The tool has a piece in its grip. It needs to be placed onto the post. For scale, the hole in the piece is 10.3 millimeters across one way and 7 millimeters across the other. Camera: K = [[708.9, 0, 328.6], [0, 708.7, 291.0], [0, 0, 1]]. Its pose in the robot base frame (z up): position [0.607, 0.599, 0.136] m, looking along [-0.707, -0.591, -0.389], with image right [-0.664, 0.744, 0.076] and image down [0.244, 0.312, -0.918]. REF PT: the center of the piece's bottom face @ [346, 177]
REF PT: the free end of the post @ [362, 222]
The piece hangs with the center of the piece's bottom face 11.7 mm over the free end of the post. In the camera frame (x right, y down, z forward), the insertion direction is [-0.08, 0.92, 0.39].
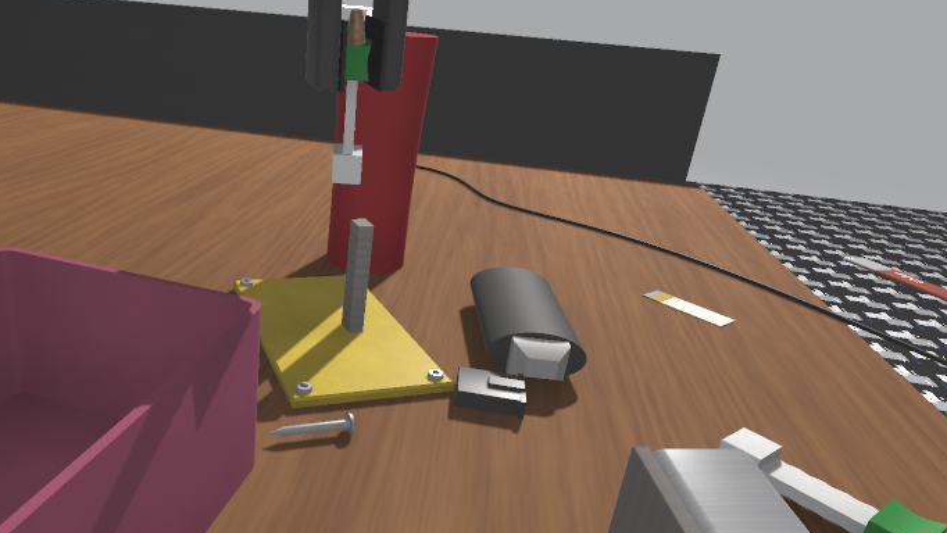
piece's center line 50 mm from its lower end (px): [354, 56]
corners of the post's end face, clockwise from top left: [351, 219], [365, 218], [374, 226], [359, 226]
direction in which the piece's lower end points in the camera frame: [-0.05, 0.88, 0.47]
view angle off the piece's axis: 71°
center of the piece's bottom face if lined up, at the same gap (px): [365, 194]
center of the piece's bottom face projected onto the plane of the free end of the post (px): [343, 204]
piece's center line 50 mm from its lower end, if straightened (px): [356, 54]
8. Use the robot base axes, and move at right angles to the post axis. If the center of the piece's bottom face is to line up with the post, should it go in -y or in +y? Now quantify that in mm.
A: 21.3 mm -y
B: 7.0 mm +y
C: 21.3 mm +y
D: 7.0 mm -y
C
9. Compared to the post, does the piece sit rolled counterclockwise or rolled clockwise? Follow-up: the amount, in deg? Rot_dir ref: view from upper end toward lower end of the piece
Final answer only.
clockwise, 20°
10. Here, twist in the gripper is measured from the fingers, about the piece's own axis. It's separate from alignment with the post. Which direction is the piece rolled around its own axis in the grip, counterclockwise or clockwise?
clockwise
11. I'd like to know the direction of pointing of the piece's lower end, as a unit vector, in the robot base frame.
[-0.08, -0.04, -1.00]
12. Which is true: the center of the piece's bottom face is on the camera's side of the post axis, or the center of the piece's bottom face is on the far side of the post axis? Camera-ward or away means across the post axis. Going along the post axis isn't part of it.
far side
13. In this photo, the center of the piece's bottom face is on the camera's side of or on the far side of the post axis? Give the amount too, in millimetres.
far side, 23.7 mm
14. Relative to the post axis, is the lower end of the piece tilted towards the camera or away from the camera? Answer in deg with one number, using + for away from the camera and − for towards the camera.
5
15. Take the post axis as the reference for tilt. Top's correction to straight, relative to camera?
5° away from the camera.
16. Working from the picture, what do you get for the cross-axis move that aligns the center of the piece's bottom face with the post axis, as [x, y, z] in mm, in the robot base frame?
[13.4, 21.3, 0.0]
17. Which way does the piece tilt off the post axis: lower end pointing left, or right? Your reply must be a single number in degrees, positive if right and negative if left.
1
